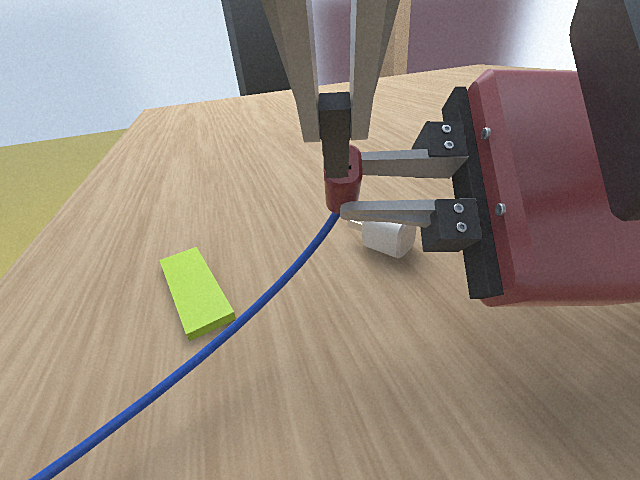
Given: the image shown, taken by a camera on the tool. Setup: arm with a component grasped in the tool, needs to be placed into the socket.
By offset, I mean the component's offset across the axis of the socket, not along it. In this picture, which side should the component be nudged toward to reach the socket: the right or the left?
It should be nudged toward the right.

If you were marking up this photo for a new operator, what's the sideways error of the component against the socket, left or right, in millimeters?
Left, 3 mm

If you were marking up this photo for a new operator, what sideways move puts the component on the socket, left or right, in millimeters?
Right, 3 mm

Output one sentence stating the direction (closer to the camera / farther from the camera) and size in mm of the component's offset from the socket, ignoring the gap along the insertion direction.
The component is 10 mm closer to the camera.

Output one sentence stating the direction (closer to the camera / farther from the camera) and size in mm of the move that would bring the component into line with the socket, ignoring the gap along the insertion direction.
Move it 10 mm farther from the camera.
